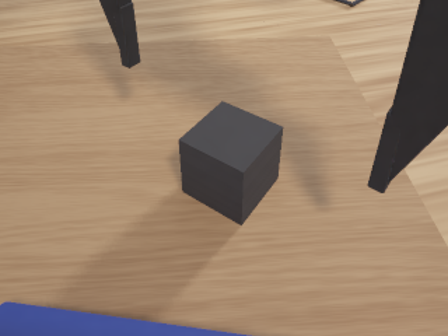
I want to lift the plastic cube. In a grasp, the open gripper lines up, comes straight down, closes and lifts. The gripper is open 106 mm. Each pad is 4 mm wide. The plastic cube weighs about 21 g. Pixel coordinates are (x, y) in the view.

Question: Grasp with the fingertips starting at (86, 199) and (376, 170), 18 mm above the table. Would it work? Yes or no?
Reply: No
